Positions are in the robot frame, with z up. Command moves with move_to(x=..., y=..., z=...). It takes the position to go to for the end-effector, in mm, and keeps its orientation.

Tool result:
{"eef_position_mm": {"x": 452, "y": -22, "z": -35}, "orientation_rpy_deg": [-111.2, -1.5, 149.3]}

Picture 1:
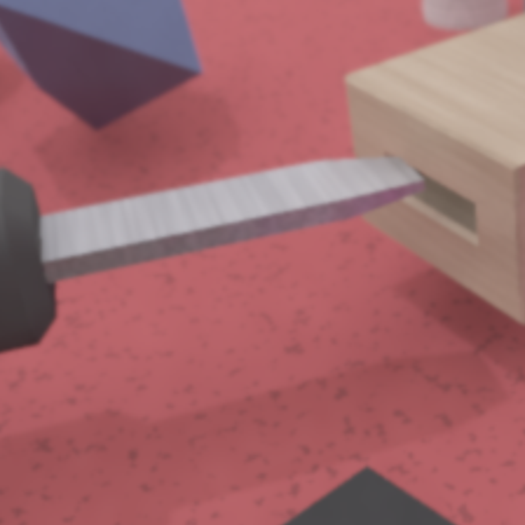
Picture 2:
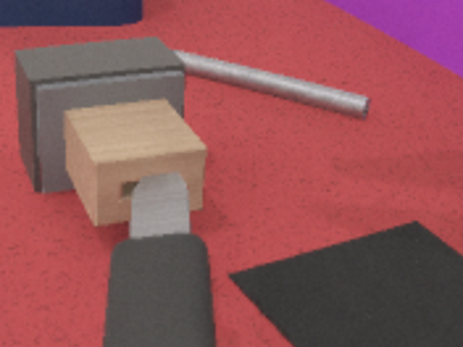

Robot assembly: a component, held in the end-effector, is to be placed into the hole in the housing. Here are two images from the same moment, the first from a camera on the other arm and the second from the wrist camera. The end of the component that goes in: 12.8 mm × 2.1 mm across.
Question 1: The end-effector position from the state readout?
{"x": 452, "y": -22, "z": -35}
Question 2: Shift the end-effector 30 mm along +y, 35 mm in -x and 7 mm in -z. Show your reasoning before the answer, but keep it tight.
Now at {"x": 452, "y": -22, "z": -35}
Move by {"x": -35, "y": 30, "z": -7}
x: 452 - 35 = 417
y: -22 + 30 = 8
z: -35 - 7 = -42
Answer: move_to(x=417, y=8, z=-42)
